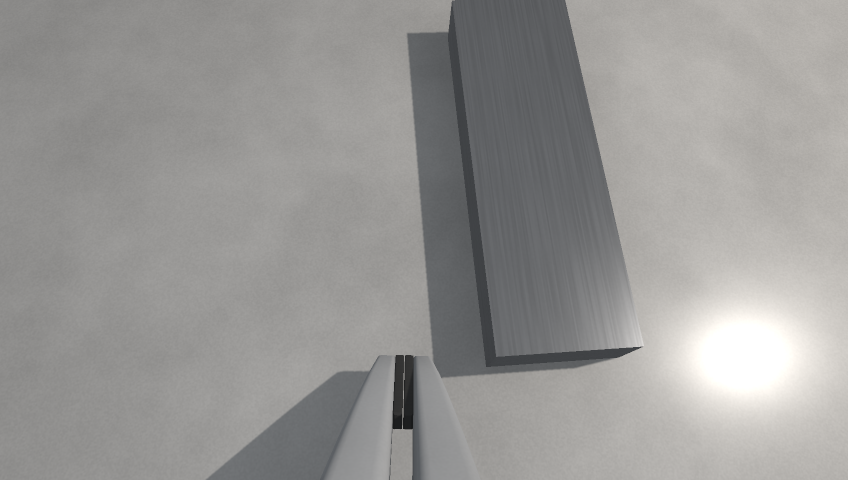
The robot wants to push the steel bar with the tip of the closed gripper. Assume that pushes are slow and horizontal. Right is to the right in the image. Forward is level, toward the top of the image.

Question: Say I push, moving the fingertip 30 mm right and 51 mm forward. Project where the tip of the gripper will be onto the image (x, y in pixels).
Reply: (499, 204)

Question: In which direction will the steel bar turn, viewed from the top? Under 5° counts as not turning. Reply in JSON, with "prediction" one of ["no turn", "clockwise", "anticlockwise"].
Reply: {"prediction": "anticlockwise"}

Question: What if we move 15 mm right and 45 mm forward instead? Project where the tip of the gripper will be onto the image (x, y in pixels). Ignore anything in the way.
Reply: (452, 219)

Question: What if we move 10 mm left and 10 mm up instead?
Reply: (369, 356)
